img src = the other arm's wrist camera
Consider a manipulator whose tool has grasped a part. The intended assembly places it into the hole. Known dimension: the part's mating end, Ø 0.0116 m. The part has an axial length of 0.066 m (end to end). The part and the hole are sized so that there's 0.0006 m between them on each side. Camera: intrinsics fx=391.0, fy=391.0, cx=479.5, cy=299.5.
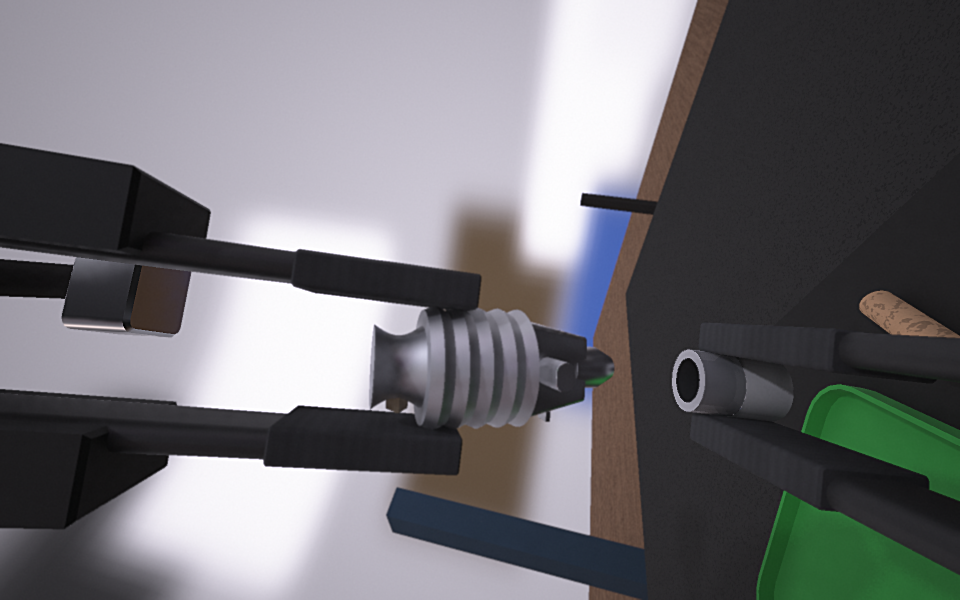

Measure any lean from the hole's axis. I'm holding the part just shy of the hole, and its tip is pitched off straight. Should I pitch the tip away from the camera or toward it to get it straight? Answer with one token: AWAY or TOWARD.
TOWARD

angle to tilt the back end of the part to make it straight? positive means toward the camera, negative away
-17°

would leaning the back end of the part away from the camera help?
yes

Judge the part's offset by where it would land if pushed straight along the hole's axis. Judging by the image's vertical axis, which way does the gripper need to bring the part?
Down

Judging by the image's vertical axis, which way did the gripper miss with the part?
Up

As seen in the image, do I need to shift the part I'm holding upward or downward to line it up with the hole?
downward

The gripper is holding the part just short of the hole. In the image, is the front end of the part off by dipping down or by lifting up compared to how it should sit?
up

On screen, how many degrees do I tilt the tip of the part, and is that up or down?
5°, down

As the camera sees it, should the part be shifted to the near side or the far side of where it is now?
the far side
